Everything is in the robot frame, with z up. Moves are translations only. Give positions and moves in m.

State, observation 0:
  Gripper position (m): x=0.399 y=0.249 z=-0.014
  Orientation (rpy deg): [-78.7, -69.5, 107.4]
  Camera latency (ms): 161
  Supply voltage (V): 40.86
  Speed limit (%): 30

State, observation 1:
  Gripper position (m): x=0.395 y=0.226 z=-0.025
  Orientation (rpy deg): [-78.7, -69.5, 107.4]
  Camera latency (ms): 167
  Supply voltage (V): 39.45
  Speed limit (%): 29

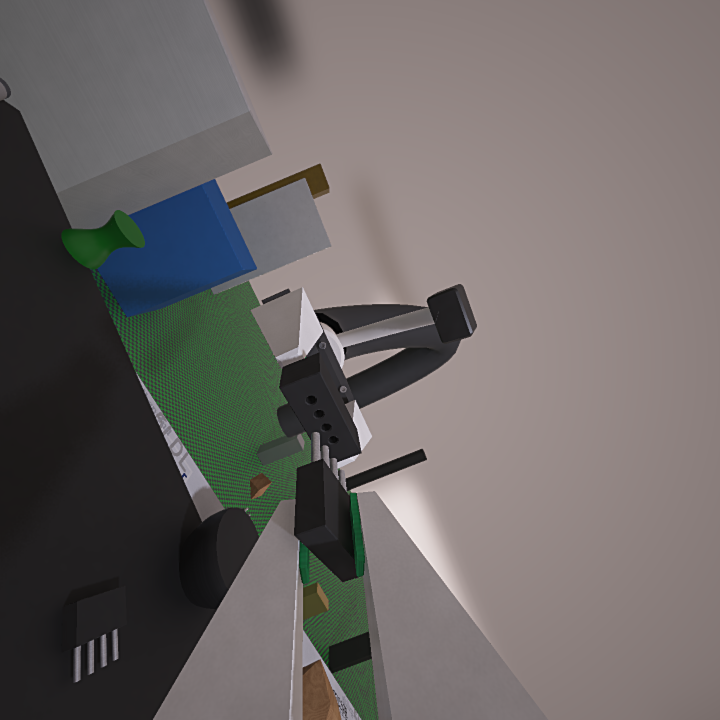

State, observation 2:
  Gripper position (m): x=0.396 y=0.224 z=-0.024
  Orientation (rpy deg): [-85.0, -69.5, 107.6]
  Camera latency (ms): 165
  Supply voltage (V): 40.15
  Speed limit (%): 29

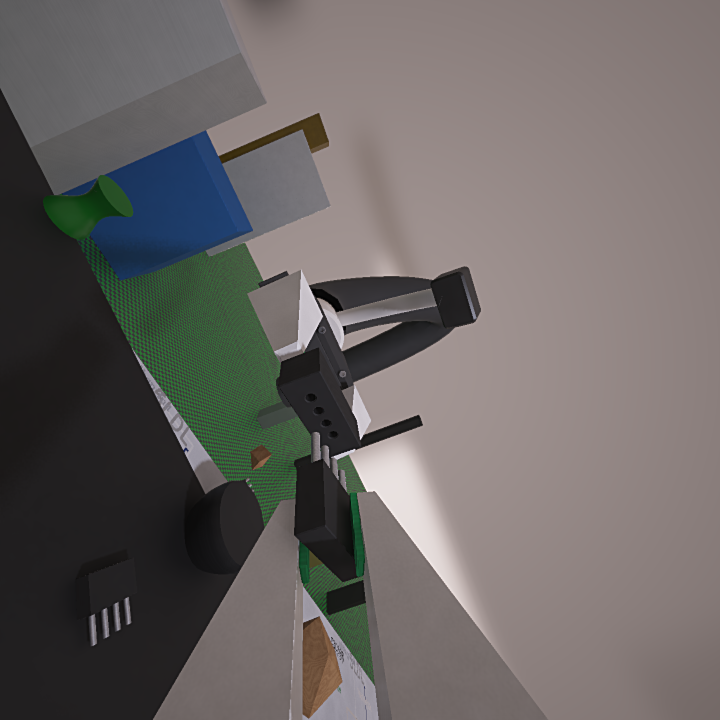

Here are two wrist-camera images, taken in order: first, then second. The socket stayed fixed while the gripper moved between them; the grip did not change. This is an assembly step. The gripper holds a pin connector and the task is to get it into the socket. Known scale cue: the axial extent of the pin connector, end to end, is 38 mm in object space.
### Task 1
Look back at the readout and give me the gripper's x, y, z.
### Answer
x=0.396 y=0.224 z=-0.024

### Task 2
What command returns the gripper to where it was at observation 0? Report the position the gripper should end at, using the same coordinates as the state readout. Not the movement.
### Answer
x=0.399 y=0.249 z=-0.014
